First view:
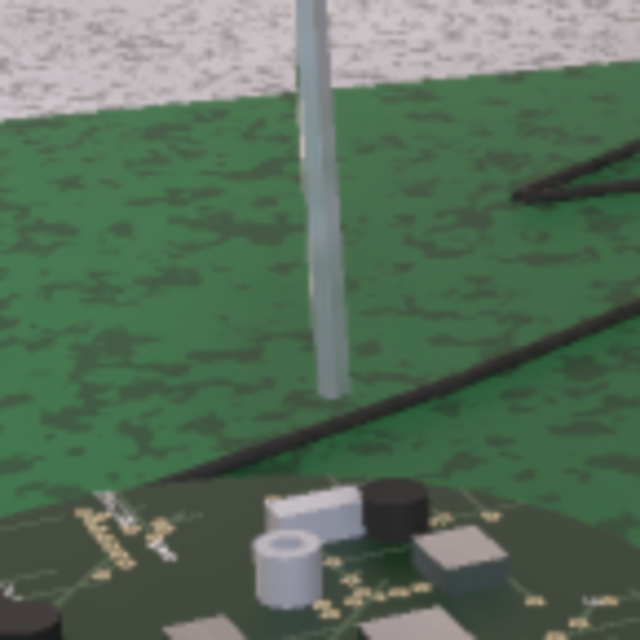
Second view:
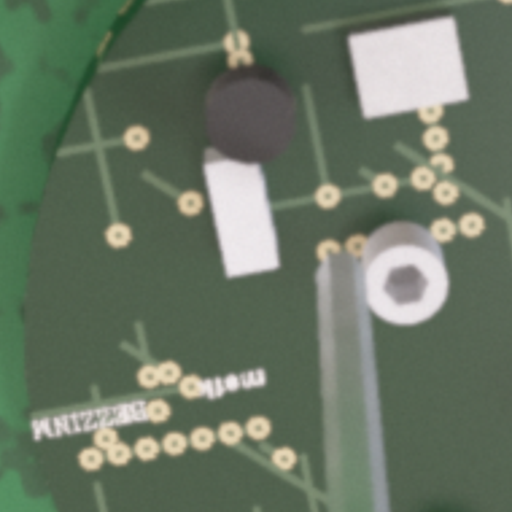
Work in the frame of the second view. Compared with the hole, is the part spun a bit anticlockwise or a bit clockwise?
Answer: clockwise
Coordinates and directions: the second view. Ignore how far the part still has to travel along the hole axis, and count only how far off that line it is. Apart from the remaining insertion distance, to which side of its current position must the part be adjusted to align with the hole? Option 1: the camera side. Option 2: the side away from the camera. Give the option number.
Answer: 2
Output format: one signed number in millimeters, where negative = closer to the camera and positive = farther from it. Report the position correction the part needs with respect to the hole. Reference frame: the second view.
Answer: 6.8
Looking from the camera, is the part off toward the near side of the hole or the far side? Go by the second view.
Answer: Near side
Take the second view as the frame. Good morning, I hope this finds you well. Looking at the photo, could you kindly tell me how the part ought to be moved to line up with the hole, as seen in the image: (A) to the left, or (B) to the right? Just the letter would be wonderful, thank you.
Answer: B
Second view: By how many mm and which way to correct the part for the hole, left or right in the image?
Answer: 4.6 mm right
